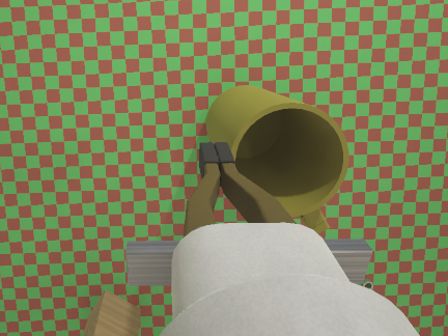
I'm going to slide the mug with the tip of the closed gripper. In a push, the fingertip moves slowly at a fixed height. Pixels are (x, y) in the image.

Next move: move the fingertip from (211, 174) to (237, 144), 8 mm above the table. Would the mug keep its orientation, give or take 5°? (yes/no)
yes
